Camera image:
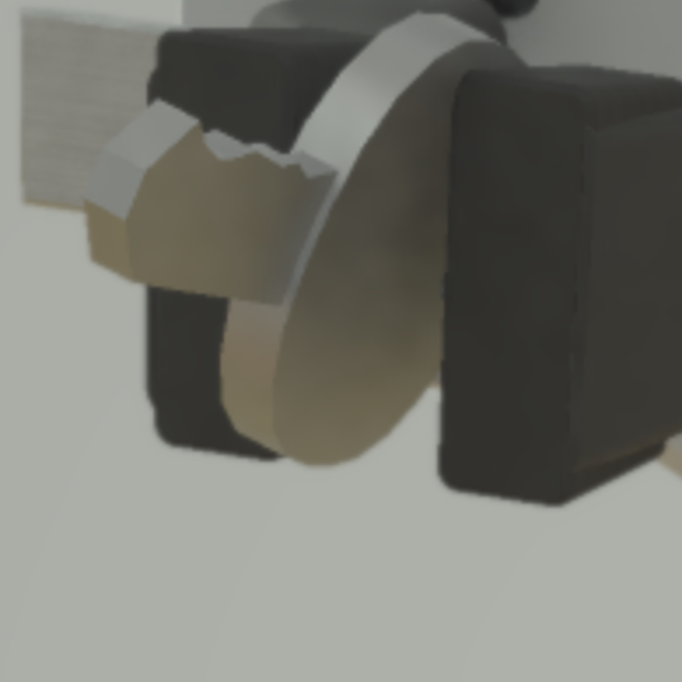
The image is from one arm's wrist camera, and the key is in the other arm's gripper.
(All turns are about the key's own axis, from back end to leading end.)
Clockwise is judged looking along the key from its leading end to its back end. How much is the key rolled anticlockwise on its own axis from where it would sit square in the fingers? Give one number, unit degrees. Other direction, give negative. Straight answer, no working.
-18.7
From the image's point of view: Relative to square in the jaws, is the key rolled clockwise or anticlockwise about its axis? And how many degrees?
18.7 degrees clockwise
